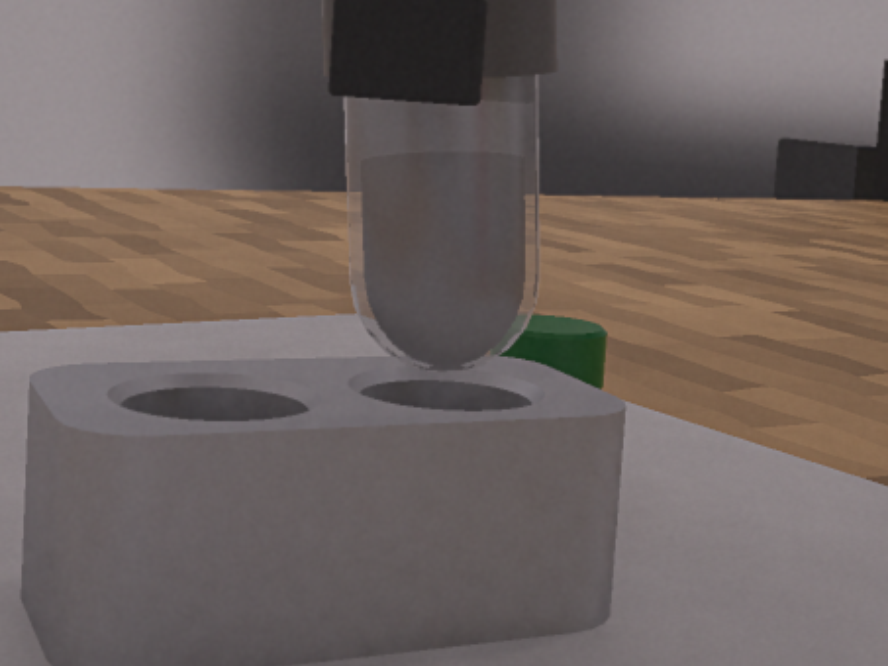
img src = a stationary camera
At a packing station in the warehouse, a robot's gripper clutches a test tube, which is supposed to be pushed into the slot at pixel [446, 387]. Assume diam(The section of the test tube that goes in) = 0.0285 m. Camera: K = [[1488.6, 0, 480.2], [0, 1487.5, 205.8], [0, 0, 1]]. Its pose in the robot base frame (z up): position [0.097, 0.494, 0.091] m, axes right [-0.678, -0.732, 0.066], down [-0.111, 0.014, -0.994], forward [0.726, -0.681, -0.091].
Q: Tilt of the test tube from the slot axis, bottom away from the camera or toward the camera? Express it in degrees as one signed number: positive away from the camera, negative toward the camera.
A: 2.7

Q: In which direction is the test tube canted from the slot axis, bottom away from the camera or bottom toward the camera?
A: away

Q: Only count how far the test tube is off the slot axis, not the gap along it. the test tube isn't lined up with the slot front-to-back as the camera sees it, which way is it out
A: forward, toward the camera

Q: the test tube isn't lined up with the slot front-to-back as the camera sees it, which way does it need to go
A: back, away from the camera

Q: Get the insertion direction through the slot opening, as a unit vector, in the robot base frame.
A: [0.00, 0.00, -1.00]

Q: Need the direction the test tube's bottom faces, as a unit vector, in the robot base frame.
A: [-0.02, -0.09, -1.00]

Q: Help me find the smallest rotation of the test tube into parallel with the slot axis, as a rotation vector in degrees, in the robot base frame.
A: [5, -1, 0]

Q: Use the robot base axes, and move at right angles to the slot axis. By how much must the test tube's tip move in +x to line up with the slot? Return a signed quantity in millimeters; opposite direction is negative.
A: 21.8

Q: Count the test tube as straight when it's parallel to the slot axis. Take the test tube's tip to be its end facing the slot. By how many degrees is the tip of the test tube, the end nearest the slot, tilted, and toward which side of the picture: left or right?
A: 4.8° to the right

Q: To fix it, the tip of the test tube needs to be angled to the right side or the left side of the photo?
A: It needs to be angled to the left side.
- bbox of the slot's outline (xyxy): [359, 369, 533, 408]
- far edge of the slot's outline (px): [447, 370]
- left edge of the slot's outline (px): [359, 382]
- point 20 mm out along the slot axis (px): [454, 272]
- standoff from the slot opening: 9.4 mm
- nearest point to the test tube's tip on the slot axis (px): [450, 333]
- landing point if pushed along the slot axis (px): [443, 429]
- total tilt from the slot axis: 5.5°
